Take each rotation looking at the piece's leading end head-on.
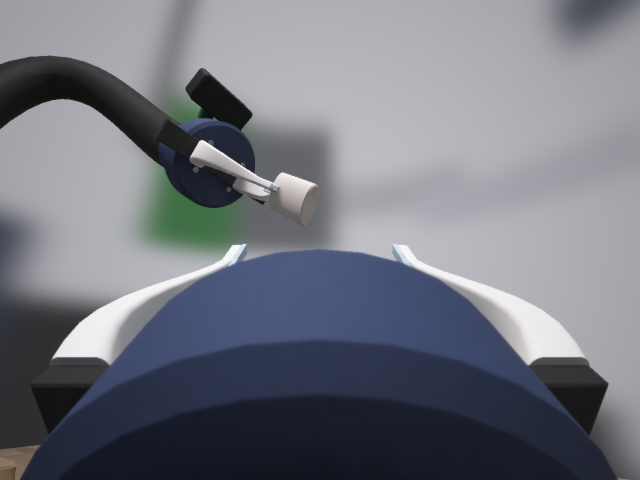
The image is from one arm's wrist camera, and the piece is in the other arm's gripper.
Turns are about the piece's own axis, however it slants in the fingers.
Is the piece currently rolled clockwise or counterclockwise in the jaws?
counterclockwise
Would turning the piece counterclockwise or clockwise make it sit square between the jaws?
clockwise
